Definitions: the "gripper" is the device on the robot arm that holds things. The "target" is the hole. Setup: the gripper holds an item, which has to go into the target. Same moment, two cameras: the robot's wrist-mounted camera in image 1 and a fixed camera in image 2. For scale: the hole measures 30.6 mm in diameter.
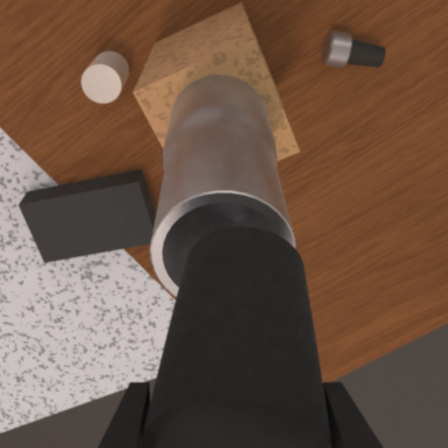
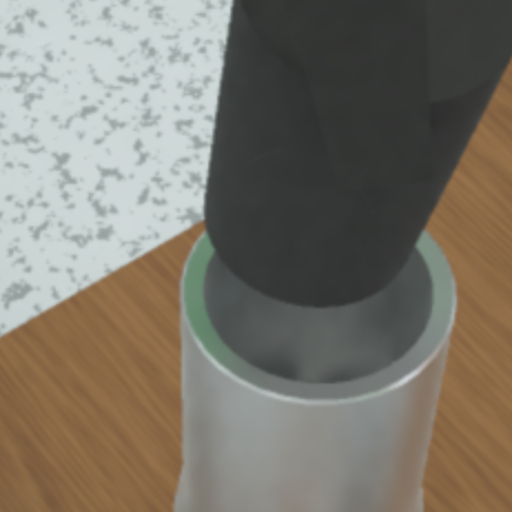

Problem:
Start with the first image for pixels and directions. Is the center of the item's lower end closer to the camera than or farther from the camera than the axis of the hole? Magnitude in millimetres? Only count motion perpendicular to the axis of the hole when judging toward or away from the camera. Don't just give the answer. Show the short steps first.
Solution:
The first image: leading end at [244, 272], hole at [223, 255]
The second image: leading end at [309, 216], hole at [317, 289]
Let g be the gap along the axis, d the offset away from the first image's camera, and s the offset to the right in the first image
s ≈ 4.8 mm
In the first image it looks 4.2 mm out along the axis: 0.57 g + 0.82 d - 0.03 s = 4.2
In the second image it looks -1.9 mm across the axis (right is positive): 0.99 d - 0.16 s = -1.9
Solving: g = 9.3 mm, d = -1.1 mm
Final answer: 1.1 mm closer
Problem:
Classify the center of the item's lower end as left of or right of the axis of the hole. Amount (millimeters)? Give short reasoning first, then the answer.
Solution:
Leading end at [244, 272], hole at [223, 255]
Gap along the axis ≈ 9.2 mm
Pushed straight in, it lands at [242, 250]
Its miss has a component of 19.3 px right
Scale that way ≈ 4.0 px/mm
Offset = 19.3 / 4.0 = 4.8 mm
Final answer: 4.8 mm right
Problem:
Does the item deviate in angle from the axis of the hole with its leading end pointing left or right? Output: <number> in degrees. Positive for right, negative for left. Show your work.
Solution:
Leading end at [244, 272]
30 mm back along its center line: [239, 386]
If it were straight, that would be at [253, 372]
The difference has a component of 14.7 px left
At about 5.42 px/mm, that's 14.7 / 5.42 = 2.7 mm
Its back end leans asin(2.7 / 30) = 5° that way, so its leading end points right
Final answer: +5
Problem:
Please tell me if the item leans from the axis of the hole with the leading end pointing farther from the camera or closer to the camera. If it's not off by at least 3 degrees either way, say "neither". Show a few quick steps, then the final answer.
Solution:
Leading end at [244, 272]
30 mm back along its center line: [239, 386]
If it were straight, that would be at [253, 372]
The difference has a component of 14.6 px farther from the camera
At about 3.84 px/mm, that's 14.6 / 3.84 = 3.8 mm
Its back end leans asin(3.8 / 30) = 7° that way, so its leading end points closer to the camera
Final answer: closer
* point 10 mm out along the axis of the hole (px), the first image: [223, 280]
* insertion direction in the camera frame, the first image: [0.00, -0.47, 0.88]
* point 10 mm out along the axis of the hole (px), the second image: [322, 241]
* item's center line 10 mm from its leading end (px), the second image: [323, 170]
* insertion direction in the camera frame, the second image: [0.04, 0.55, 0.83]
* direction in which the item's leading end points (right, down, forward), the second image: [-0.09, 0.47, 0.88]
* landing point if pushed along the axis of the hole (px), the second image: [305, 261]
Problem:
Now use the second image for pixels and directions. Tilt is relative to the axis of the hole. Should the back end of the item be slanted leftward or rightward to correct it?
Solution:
It should be slanted leftward.
